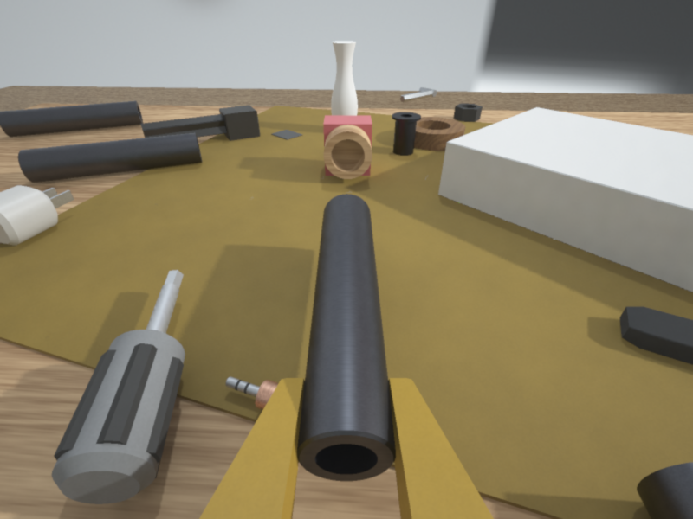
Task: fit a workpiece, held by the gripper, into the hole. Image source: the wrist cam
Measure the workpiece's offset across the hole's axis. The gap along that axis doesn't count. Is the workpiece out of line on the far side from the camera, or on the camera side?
On the camera side, 2.1 mm.
